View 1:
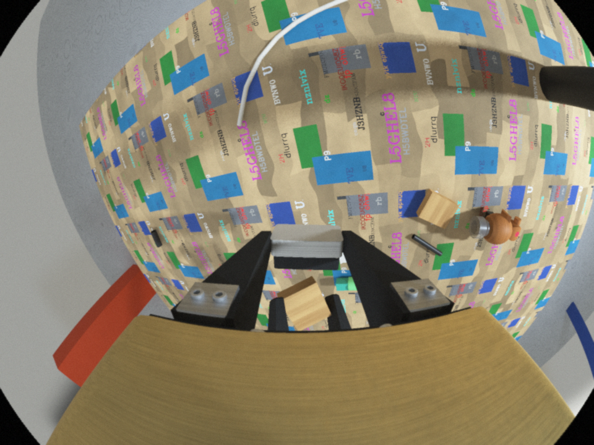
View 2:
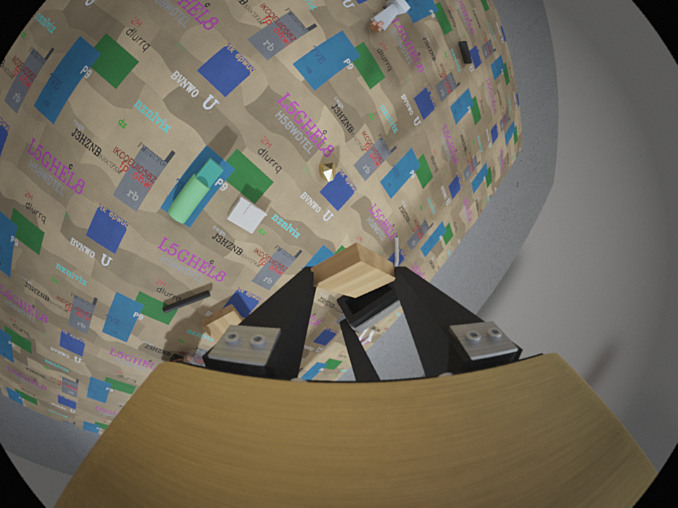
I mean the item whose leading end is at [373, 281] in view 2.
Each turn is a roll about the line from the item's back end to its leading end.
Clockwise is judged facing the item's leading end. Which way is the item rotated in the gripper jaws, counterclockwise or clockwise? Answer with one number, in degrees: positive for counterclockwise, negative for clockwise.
-14
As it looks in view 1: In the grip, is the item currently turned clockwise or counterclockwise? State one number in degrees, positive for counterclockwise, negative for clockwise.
-14
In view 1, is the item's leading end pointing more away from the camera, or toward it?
toward
